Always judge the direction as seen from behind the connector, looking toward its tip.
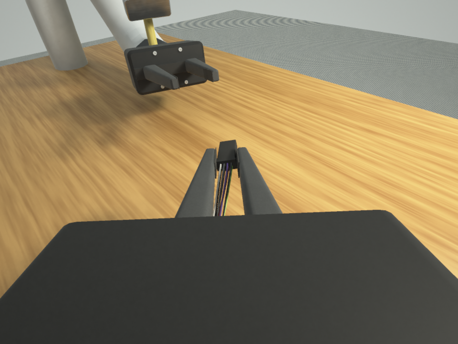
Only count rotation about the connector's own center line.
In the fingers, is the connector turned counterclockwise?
yes
